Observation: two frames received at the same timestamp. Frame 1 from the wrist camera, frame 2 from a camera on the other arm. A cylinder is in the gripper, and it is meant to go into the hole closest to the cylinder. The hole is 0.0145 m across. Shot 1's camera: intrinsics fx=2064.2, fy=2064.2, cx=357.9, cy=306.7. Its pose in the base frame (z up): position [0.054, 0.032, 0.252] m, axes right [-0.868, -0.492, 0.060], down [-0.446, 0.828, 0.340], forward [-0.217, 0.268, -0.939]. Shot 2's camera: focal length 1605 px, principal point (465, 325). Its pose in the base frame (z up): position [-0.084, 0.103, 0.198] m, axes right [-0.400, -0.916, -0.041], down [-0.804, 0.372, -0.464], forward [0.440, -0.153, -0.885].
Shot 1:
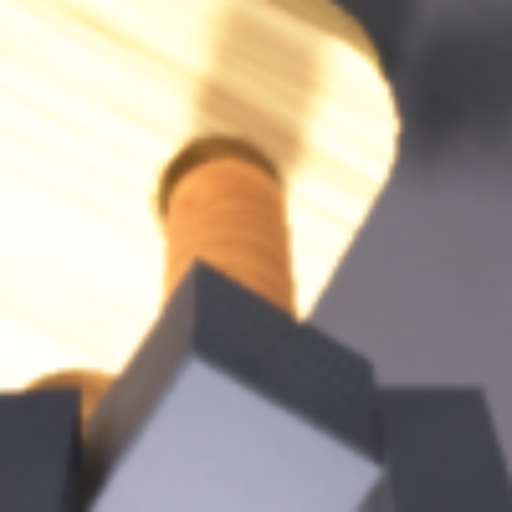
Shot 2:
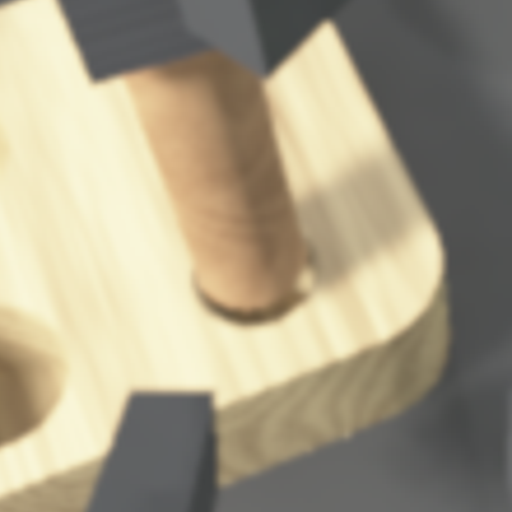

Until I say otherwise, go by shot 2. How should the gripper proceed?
Move the cylinder 1.3 mm away from the viewer. Then push it straight in.

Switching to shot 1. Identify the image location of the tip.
(228, 218)

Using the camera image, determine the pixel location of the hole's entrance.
(219, 198)

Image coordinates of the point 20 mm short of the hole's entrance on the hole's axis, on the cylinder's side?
(218, 252)

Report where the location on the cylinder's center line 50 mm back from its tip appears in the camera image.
(228, 382)

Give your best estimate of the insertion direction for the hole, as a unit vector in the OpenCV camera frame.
[-0.06, -0.34, 0.94]

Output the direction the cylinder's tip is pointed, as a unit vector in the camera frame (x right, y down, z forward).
[-0.06, -0.34, 0.94]

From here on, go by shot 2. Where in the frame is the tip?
(251, 259)

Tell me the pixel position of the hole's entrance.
(255, 272)

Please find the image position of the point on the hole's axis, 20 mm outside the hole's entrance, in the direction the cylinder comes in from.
(228, 187)

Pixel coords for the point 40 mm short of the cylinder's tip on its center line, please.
(188, 61)

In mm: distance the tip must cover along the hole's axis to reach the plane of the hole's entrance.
5.4 mm

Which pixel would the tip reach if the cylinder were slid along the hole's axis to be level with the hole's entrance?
(257, 280)

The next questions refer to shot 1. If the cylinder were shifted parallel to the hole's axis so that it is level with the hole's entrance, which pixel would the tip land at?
(228, 204)

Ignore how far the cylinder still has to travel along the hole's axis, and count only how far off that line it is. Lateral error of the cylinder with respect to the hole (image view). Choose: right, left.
Right
